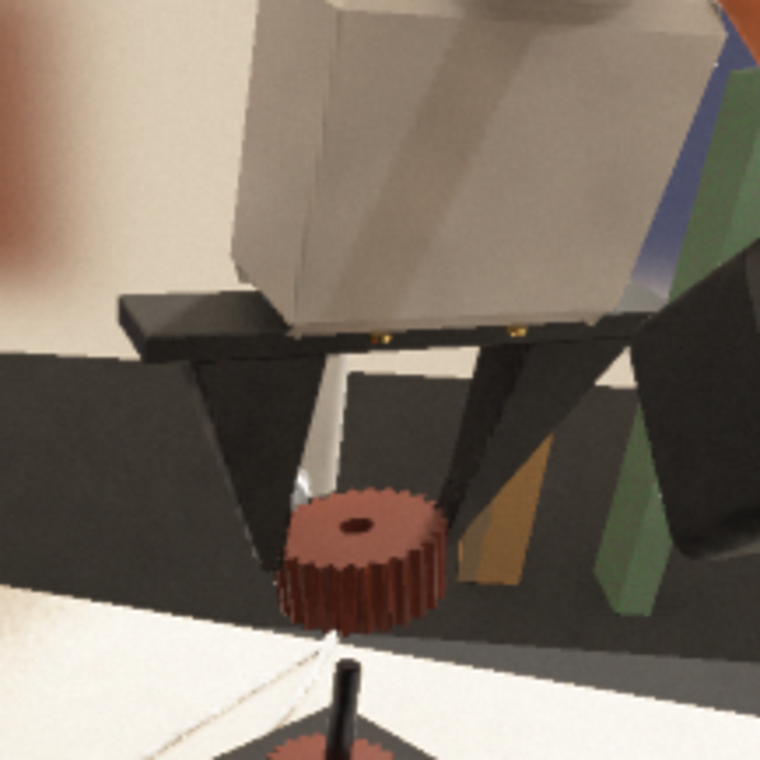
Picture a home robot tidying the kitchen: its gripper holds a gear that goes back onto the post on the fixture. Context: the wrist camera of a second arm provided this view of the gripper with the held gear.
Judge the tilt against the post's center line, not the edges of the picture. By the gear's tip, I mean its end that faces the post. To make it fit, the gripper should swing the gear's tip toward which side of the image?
Left
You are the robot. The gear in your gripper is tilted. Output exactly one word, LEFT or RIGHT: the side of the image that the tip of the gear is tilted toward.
RIGHT
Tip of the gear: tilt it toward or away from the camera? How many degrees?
Toward, 6°
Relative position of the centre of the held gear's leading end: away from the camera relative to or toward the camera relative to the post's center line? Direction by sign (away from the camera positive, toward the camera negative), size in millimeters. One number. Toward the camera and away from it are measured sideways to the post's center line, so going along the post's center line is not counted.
-1.3
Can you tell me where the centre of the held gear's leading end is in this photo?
(361, 591)
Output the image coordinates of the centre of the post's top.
(349, 663)
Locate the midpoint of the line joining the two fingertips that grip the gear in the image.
(356, 555)
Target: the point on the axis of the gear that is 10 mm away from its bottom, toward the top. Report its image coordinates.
(358, 558)
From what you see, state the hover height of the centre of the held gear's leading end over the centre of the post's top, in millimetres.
23.6
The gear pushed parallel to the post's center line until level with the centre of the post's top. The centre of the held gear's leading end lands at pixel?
(351, 666)
